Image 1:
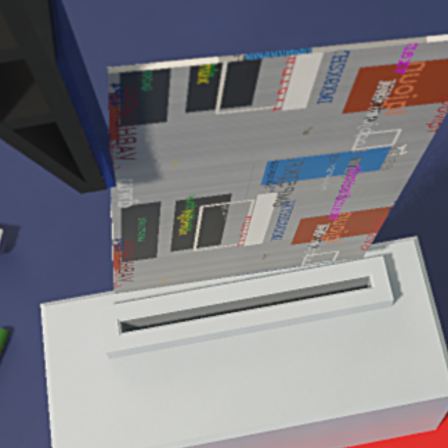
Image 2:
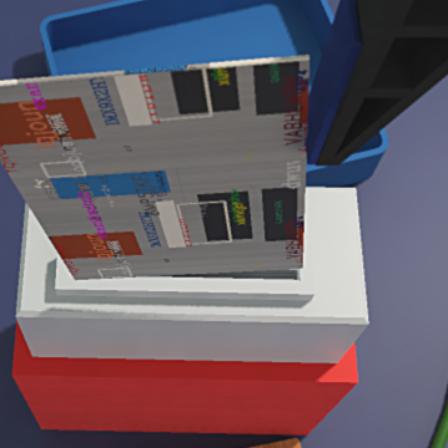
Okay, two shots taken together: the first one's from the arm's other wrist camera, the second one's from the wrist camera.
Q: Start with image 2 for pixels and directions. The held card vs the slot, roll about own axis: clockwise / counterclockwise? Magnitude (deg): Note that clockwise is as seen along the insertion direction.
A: Counterclockwise, 1°

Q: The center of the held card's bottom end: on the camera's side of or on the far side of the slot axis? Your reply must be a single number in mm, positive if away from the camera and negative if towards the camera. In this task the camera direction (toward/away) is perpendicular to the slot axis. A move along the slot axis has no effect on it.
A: -3.6
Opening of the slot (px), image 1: (247, 303)
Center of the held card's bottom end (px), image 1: (242, 273)
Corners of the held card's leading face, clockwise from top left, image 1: (120, 289), (356, 254), (357, 258), (121, 293)
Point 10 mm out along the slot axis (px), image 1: (245, 288)
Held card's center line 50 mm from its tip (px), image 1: (273, 168)
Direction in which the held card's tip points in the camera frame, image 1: [-0.15, 0.45, 0.88]
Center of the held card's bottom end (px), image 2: (186, 273)
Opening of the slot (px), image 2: (184, 271)
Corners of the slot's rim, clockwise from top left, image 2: (72, 264), (297, 268), (298, 278), (71, 274)
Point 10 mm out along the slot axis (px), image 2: (186, 257)
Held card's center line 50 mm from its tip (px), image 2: (159, 178)
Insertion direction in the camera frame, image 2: [0.00, 0.44, 0.90]
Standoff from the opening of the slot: 9.1 mm
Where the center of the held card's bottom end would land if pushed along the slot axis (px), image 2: (185, 285)
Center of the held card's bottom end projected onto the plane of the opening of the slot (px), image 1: (244, 287)
